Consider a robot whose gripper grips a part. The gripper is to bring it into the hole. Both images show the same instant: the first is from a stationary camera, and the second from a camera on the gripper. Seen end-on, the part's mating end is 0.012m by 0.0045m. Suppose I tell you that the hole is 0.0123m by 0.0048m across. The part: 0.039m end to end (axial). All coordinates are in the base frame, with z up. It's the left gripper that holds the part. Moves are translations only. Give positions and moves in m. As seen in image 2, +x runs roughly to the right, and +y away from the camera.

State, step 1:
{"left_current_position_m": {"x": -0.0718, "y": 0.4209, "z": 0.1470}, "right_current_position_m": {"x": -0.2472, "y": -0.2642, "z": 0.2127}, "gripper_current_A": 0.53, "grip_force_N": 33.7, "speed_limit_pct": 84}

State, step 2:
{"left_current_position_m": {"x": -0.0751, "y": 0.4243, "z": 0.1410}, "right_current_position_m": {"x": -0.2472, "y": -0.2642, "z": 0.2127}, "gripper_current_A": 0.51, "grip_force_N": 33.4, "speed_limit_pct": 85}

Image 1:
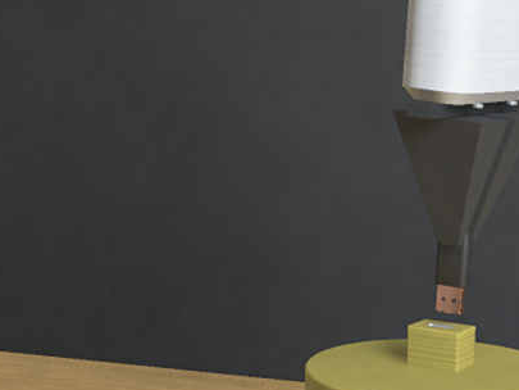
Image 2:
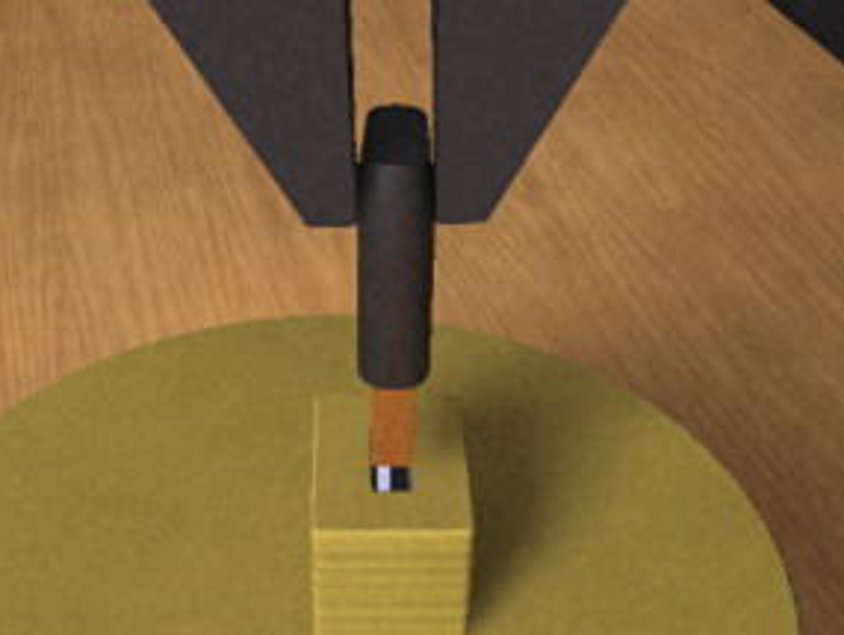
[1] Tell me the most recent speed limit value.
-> 85%
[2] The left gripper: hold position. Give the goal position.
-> {"x": -0.0751, "y": 0.4243, "z": 0.1410}
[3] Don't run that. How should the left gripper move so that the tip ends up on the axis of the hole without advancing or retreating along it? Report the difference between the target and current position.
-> {"x": 0.0001, "y": 0.0039, "z": 0.0000}
